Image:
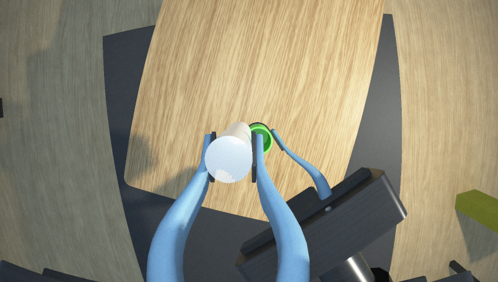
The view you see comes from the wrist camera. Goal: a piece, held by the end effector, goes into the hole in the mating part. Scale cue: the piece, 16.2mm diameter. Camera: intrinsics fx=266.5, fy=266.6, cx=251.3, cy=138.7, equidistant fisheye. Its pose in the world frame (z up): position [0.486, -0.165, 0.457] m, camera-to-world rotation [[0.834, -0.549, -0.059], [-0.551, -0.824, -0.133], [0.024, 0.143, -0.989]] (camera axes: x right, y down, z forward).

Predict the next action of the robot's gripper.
Shift the piece 13.7 mm to the right and 7.8 mm toward the bottom of the picture. Then guide it straight in.
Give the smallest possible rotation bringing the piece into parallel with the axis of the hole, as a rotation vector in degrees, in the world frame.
[-1, 0, 0]
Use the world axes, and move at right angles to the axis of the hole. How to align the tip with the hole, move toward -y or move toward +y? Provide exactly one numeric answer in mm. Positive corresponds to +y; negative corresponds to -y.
-14.0
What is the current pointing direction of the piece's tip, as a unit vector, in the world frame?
[0.00, -0.03, -1.00]
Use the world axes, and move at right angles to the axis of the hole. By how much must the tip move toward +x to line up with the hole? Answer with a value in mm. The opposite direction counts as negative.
7.1
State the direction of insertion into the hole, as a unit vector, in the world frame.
[0.00, -0.05, -1.00]
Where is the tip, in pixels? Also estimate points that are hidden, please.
(239, 132)
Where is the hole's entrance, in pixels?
(258, 141)
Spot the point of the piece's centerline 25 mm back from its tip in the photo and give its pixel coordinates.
(237, 136)
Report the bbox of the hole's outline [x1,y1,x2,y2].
[245, 128, 270, 153]
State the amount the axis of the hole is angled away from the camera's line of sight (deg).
6
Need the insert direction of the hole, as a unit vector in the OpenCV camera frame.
[0.01, -0.10, 0.99]
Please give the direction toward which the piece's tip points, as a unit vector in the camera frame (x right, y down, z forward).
[-0.01, -0.12, 0.99]
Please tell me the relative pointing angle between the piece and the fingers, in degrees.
38
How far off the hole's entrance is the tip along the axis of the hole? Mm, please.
Unclear when looking along the axis: probably 11 to 32 mm. A look from the side would settle it.
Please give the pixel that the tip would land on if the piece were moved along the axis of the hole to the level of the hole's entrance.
(240, 131)
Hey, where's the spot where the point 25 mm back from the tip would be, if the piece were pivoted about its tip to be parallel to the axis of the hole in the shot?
(237, 136)
